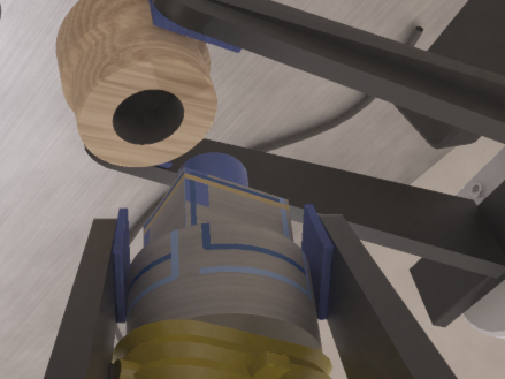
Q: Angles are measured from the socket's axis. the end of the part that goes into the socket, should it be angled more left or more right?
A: left
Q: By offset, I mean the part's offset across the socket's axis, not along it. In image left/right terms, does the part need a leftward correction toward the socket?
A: Yes
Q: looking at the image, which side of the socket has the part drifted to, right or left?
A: right
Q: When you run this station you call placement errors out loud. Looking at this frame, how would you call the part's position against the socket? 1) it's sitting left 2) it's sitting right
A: 2
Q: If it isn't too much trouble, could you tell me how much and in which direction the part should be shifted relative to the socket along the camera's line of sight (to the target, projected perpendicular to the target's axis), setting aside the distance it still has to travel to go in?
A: 8 mm toward the camera
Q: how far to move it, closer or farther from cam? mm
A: closer, 8 mm
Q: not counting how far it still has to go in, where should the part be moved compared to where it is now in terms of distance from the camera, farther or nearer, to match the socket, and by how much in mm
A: nearer, 8 mm
